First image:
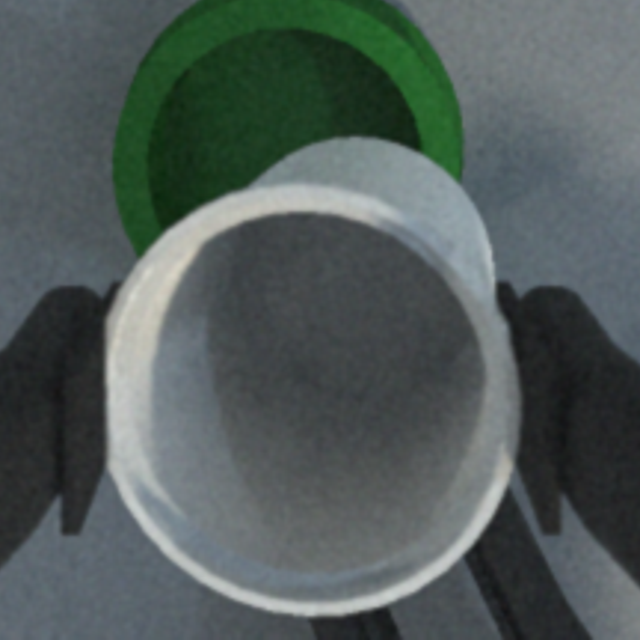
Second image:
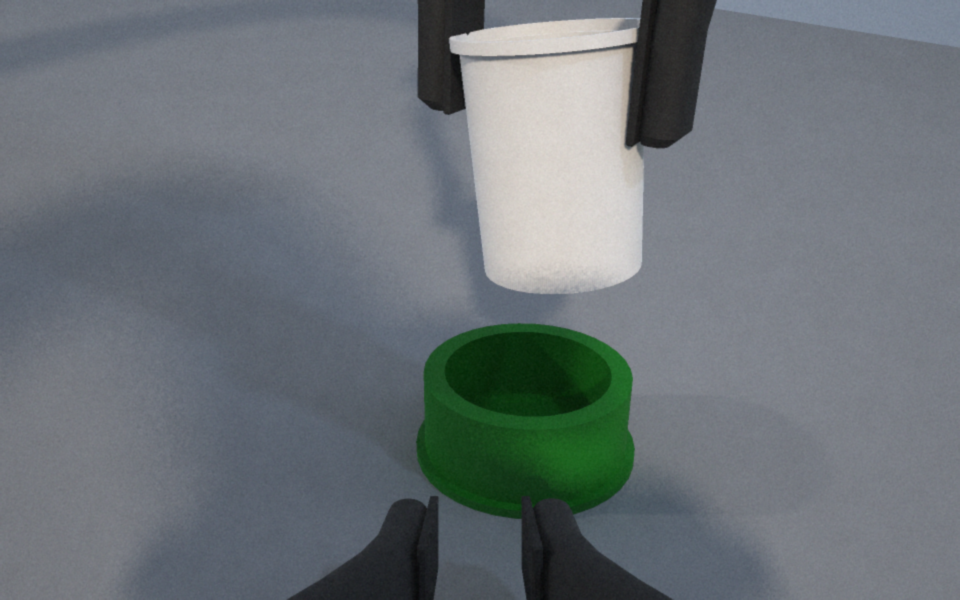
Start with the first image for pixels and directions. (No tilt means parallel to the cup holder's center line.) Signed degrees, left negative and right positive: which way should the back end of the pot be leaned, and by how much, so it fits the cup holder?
+6°
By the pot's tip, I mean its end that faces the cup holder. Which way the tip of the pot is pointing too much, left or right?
It points too much to the right.
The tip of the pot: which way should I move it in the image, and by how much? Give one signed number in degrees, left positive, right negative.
6°
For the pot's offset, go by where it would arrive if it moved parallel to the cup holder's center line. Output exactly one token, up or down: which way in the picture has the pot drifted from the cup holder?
down
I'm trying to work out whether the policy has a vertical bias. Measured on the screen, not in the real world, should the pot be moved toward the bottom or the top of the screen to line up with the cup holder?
Top
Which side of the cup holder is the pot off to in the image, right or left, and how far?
Right, 9.5 mm
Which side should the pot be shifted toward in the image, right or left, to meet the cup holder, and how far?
Left, 9.5 mm
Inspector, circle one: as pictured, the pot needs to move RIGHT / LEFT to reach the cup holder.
Left
